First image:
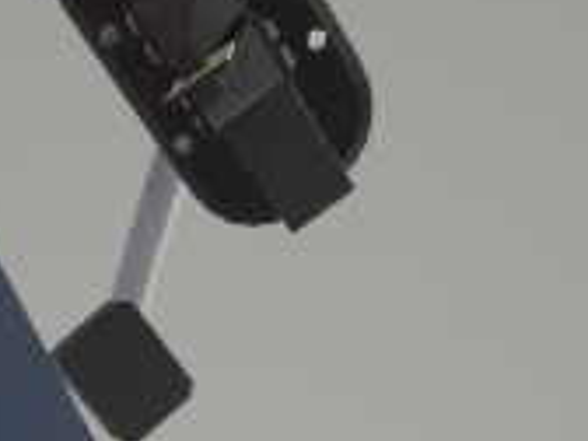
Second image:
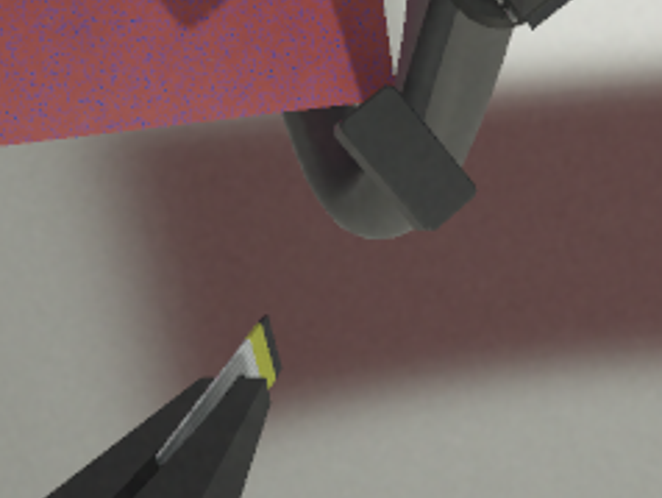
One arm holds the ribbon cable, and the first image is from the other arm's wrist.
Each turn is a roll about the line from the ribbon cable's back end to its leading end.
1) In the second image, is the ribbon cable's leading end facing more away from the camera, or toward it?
Away

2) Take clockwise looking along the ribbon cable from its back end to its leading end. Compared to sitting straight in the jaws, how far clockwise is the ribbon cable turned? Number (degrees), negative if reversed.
-4
